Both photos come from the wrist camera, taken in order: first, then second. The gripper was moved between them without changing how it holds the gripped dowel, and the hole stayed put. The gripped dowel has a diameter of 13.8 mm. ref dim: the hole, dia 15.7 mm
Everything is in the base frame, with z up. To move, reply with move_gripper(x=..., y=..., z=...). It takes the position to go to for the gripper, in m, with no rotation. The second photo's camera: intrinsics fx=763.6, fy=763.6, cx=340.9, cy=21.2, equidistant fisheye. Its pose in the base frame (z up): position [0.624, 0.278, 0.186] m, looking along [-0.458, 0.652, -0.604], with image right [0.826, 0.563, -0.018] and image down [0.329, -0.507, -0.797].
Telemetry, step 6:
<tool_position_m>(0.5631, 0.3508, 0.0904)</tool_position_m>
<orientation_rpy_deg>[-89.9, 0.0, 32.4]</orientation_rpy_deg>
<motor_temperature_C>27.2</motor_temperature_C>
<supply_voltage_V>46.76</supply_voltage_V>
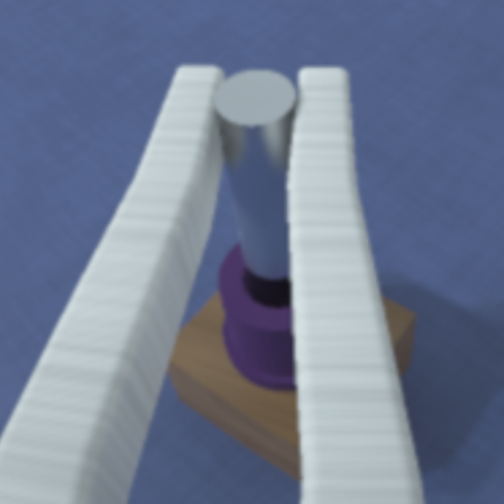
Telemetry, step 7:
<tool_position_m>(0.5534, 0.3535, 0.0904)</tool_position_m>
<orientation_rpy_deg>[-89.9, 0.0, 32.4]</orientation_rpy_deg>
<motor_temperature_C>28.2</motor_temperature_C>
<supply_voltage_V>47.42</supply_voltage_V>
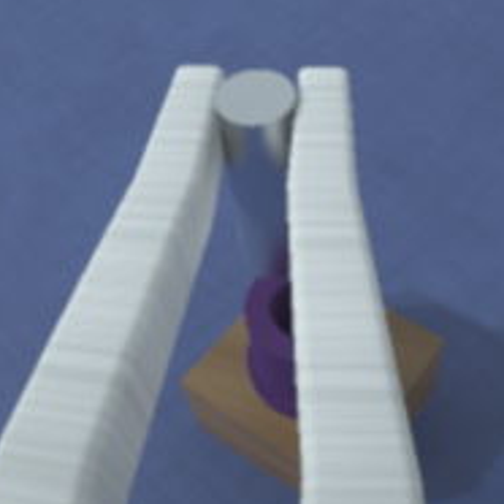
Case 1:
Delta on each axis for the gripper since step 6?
(-0.0097, 0.0027, 0.0000)

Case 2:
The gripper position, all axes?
(0.5534, 0.3535, 0.0904)
